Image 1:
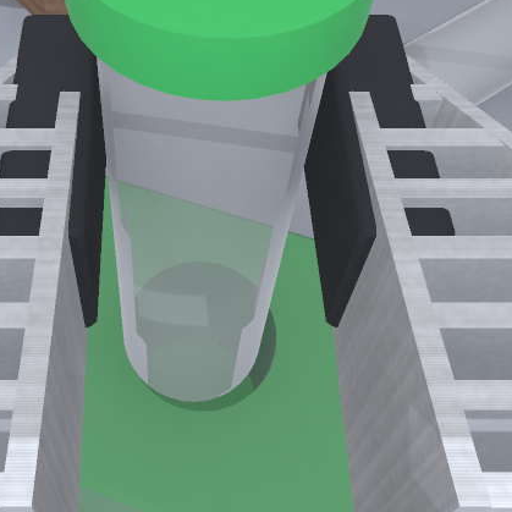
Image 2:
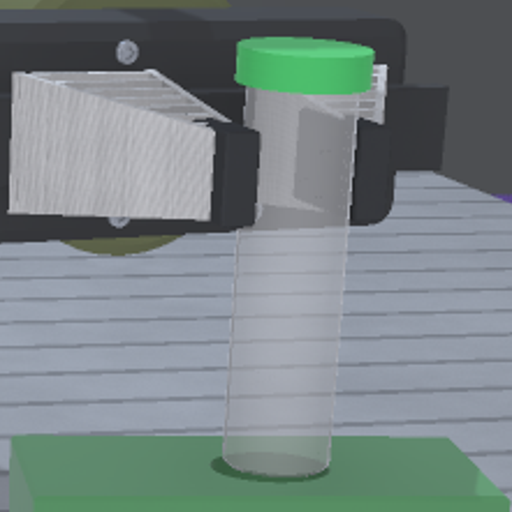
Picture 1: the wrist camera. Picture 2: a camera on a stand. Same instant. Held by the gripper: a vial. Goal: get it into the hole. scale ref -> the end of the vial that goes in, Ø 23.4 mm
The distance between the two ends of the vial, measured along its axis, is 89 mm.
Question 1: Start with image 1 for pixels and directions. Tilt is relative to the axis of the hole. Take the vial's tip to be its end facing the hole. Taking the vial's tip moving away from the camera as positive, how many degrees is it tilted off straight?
-2°
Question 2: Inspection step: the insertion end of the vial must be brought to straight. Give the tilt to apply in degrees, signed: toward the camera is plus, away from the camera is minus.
-2°
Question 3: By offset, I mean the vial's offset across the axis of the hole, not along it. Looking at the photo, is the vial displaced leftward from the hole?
Yes
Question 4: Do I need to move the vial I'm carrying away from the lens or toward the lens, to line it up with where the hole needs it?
I need to move it away from the lens.
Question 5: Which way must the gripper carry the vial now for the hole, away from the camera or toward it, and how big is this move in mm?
Away from the camera, 0.7 mm.
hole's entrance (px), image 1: x=200, y=331
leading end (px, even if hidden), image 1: x=191, y=333
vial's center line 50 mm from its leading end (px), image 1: x=202, y=172
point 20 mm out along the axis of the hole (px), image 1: x=205, y=284
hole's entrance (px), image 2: x=269, y=467
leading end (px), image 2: x=275, y=463
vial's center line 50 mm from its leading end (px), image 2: x=292, y=236
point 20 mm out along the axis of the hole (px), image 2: x=274, y=377
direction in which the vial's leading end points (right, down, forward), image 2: [-0.05, 0.92, 0.39]
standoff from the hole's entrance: 0.5 mm
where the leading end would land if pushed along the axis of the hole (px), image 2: x=275, y=465
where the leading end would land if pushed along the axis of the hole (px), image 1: x=191, y=334
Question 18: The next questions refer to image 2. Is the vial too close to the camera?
No.
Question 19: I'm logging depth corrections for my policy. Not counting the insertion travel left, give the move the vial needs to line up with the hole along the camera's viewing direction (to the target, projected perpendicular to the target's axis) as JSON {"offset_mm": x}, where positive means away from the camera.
{"offset_mm": -1.3}
